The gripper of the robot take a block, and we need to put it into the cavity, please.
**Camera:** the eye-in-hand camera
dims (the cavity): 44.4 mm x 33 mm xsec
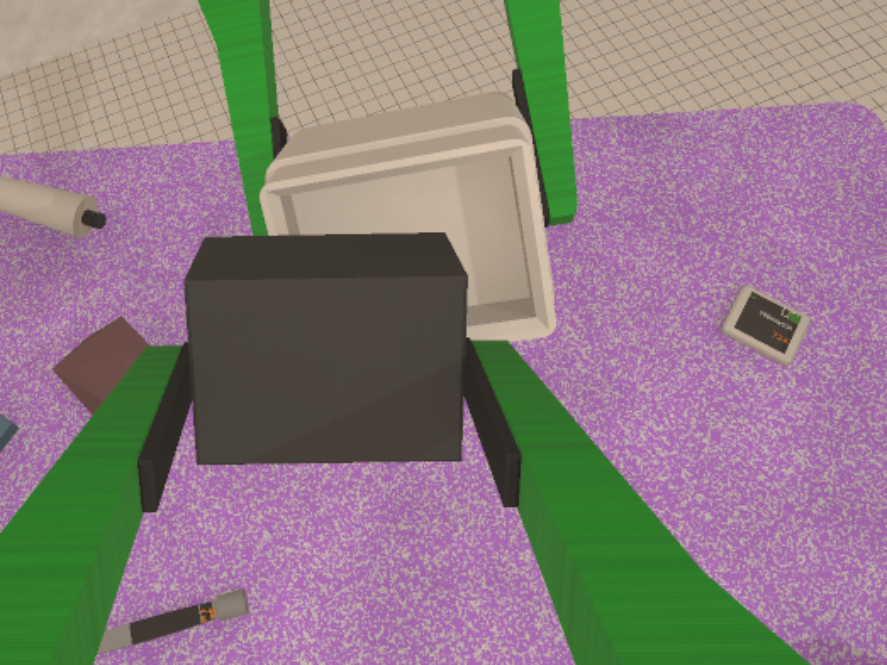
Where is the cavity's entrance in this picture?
(407, 260)

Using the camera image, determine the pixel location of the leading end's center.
(326, 315)

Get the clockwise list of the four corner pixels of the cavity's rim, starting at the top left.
(277, 199), (512, 158), (537, 321), (314, 351)

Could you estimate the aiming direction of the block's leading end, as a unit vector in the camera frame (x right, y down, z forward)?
[0.00, -0.27, 0.96]

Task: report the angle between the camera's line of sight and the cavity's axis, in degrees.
21.3 deg

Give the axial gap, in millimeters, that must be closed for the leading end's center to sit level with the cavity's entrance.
8.2 mm

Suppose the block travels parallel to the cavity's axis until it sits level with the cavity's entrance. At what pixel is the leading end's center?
(331, 297)

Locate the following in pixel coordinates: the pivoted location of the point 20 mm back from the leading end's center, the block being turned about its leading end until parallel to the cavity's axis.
(311, 367)

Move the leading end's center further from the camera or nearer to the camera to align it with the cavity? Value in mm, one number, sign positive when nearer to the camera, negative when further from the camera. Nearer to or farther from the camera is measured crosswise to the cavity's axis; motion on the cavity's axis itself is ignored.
10.8

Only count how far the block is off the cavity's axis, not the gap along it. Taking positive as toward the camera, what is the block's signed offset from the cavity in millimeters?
-10.8 mm

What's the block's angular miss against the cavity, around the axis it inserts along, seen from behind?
11.2 degrees clockwise

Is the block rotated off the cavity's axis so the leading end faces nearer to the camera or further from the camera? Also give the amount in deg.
further, 3.7 deg

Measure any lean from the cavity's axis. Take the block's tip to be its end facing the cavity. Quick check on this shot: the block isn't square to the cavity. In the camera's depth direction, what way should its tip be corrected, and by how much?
Toward the camera, 3.7°

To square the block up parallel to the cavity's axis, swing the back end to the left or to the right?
left
